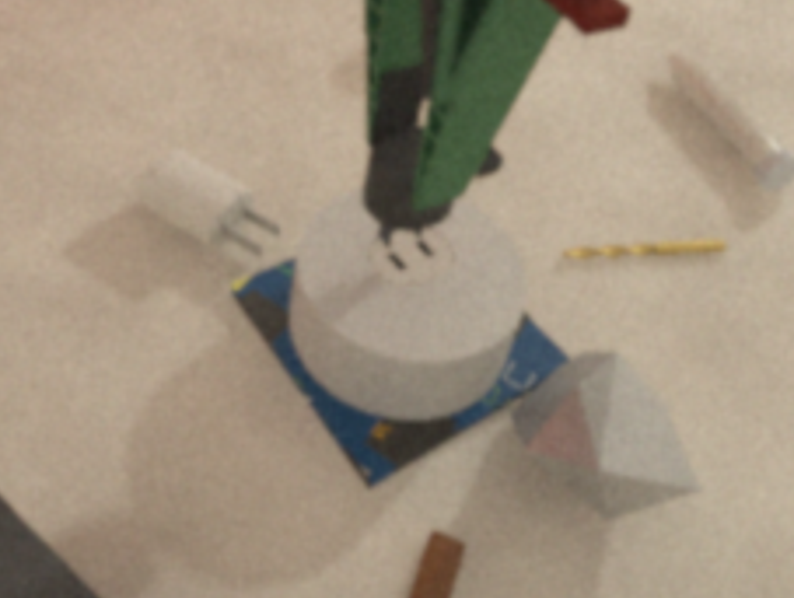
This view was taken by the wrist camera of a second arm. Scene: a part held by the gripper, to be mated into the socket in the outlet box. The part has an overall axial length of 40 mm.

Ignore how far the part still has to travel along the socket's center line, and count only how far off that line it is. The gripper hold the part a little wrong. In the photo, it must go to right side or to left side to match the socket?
Right side
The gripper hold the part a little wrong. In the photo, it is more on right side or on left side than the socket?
Left side
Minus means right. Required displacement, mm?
-5 mm
